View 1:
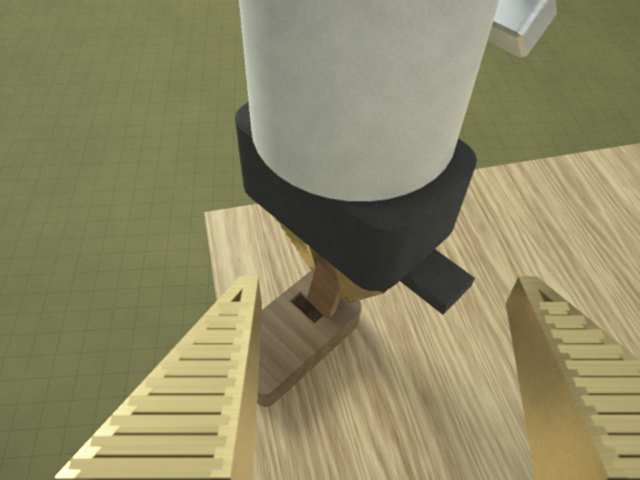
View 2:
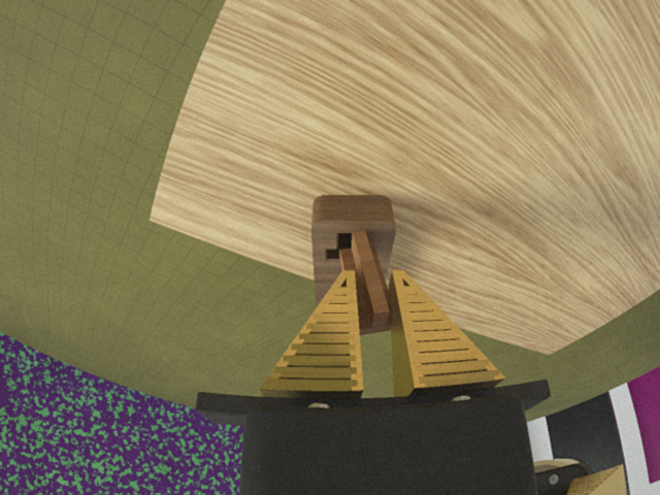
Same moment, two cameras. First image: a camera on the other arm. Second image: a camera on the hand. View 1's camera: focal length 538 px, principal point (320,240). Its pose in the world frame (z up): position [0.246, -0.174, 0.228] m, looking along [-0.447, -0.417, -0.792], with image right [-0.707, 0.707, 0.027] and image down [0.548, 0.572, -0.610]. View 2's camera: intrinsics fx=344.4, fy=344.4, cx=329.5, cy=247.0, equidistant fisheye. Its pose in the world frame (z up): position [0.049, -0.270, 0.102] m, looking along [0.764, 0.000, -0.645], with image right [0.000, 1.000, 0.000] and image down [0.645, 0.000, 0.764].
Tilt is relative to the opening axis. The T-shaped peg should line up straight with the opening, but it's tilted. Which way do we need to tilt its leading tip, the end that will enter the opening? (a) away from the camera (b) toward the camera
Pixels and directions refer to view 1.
b
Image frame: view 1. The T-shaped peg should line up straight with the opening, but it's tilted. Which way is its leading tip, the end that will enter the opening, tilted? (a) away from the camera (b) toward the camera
a
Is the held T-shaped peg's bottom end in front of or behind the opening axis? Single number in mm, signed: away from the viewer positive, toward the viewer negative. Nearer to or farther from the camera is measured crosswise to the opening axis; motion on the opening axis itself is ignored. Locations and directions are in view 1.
0.3
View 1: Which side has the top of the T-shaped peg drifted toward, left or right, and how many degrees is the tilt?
Right, 7°
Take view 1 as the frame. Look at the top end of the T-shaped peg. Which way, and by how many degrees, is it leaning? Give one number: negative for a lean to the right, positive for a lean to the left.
-7°
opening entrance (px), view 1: (315,301)
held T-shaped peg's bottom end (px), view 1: (327,300)
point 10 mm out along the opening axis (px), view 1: (315,289)
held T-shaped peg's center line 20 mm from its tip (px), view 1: (334,280)
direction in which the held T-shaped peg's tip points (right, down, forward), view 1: [-0.15, 0.52, 0.84]
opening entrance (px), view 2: (346,247)
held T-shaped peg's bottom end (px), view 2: (357,243)
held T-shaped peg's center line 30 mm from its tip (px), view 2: (375,310)
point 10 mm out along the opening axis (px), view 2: (347,268)
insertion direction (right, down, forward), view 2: [0.00, -0.76, 0.65]
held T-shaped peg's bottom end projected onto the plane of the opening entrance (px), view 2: (357,241)
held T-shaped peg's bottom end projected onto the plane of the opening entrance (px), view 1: (327,301)
